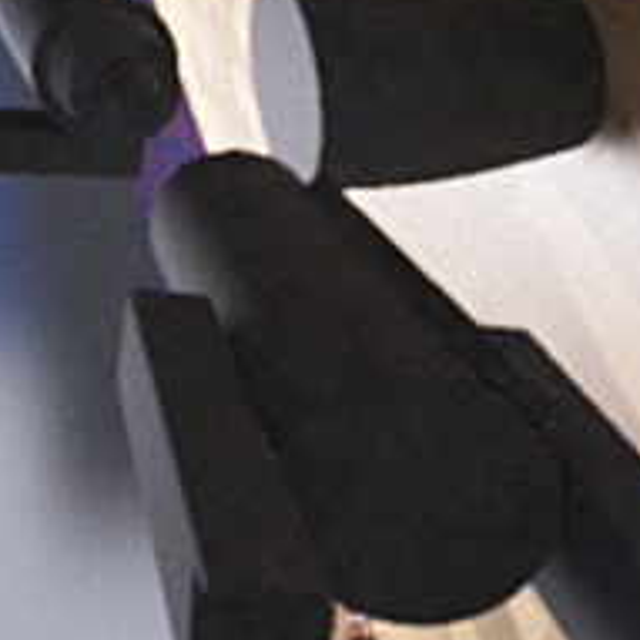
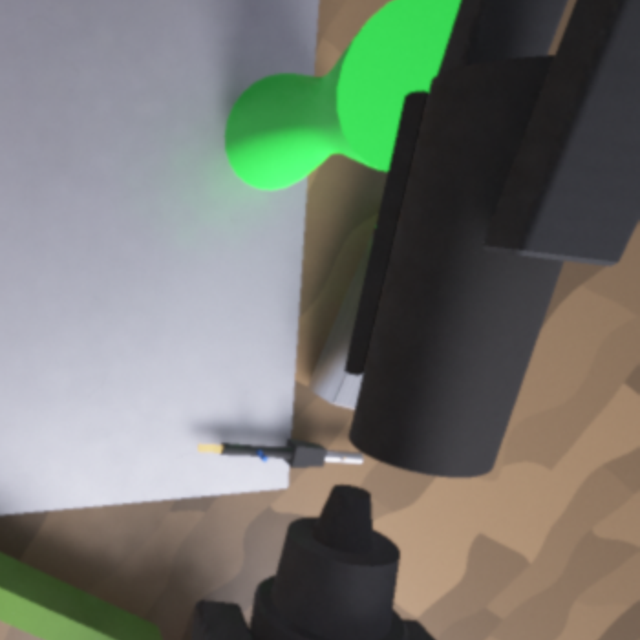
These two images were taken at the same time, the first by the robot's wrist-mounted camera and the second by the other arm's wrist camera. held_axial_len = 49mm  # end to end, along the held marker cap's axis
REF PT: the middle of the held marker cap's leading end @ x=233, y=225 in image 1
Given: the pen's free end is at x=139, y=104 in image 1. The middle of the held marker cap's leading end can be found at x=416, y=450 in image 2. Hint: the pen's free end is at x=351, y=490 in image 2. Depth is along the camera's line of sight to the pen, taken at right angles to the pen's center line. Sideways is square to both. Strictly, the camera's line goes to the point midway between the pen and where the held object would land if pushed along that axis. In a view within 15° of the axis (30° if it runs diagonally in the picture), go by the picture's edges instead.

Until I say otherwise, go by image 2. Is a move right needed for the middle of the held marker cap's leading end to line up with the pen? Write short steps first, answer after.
Leading end at x=416, y=450, pen at x=351, y=490
Gap along the axis ≈ 2.8 mm
Pushed straight on, it lands at x=412, y=468
Its miss has a component of 54.6 px right
Scale that way ≈ 8.16 px/mm
Offset = 54.6 / 8.16 = 6.7 mm
Answer: no
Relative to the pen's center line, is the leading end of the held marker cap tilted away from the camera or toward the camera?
away
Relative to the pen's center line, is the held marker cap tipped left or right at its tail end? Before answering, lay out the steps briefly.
Leading end at x=416, y=450
30 mm back along its center line: x=476, y=240
If it were straight, that would be at x=465, y=239
The difference has a component of 10.5 px right
At about 9.24 px/mm, that's 10.5 / 9.24 = 1.1 mm
Its tail end leans asin(1.1 / 30) = 2° that way, so its leading end points left
Answer: right
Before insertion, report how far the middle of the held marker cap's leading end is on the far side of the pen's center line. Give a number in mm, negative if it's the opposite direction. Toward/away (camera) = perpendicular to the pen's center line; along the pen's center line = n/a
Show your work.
Image 2: leading end at x=416, y=450, pen at x=351, y=490
Image 1: leading end at x=233, y=225, pen at x=139, y=104
Let g be the gap along the axis, d the offset away from image 2's camera, and s the offset to the right in image 2
s ≈ 6.7 mm
In image 2 it looks 7.9 mm out along the axis: 0.94 g + 0.34 d - 0.01 s = 7.9
In image 1 it looks 16.7 mm out along the axis: 0.35 g + 0.89 d + 0.3 s = 16.7
Solving: g = 2.9 mm, d = 15.4 mm
Answer: 15.4
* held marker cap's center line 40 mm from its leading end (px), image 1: x=365, y=428
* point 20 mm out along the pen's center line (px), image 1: x=190, y=160
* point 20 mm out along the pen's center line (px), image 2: x=381, y=342
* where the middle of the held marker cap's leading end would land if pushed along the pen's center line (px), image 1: x=225, y=216
